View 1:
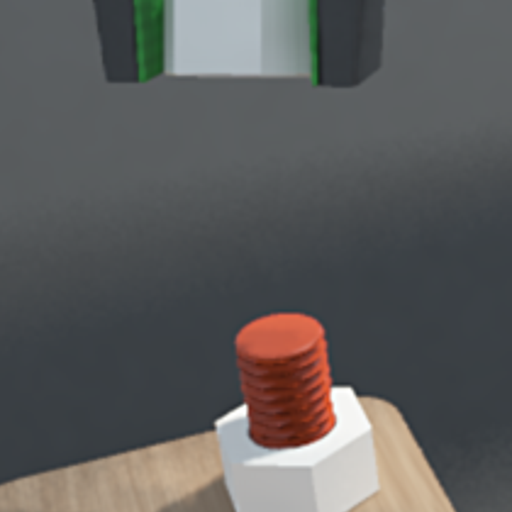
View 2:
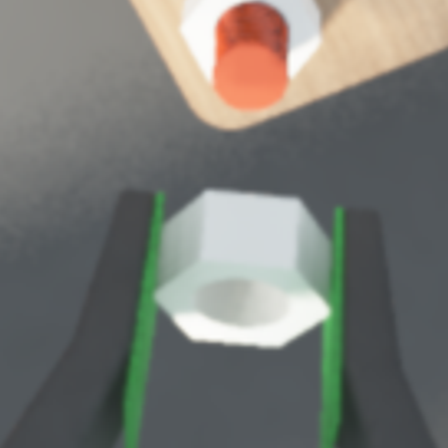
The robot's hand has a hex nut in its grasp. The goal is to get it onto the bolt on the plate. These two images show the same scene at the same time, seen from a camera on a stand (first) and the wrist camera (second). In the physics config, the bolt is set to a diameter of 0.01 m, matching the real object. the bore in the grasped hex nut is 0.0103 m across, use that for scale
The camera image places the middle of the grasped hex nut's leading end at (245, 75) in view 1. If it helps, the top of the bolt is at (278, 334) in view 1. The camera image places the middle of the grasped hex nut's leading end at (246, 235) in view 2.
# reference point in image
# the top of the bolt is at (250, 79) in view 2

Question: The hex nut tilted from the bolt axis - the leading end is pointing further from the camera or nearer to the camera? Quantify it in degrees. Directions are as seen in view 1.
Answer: 19° nearer

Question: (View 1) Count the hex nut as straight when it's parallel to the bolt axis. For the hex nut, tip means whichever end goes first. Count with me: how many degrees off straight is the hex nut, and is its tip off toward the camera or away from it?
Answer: 19 degrees, toward the camera.

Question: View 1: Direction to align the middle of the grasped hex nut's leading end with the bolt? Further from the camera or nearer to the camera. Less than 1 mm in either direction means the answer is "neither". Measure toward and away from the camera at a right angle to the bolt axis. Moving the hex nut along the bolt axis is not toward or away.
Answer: Nearer

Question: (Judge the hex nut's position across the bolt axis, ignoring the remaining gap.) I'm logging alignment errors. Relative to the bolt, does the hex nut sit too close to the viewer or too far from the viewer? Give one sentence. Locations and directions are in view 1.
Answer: It sits too far from the viewer.

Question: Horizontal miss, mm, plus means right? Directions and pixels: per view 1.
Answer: 1 mm

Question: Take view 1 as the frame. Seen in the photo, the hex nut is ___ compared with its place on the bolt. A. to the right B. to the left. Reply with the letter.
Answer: A

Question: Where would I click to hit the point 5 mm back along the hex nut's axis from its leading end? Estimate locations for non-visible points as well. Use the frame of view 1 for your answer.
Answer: (245, 27)

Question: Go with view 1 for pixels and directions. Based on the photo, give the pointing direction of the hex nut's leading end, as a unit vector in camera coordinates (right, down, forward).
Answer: [-0.01, 1.00, 0.04]

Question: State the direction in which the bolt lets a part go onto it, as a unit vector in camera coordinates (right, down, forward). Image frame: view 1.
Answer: [0.08, 0.92, 0.39]

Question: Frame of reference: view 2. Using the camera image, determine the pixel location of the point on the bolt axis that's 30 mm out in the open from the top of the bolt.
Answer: (247, 220)

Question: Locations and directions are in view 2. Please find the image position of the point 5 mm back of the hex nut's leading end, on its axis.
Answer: (243, 275)

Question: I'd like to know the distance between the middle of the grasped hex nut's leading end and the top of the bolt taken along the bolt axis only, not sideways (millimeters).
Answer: 30

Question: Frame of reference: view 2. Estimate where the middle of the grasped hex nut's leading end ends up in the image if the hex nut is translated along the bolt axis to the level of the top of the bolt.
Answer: (249, 92)

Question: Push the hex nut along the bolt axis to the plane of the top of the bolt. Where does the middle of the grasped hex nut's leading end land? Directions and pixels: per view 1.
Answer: (283, 325)

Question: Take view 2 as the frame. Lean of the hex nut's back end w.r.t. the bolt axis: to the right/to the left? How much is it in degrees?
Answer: 3° left

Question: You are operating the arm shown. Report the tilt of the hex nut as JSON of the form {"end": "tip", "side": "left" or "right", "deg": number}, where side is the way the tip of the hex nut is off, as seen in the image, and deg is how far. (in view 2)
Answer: {"end": "tip", "side": "right", "deg": 3}
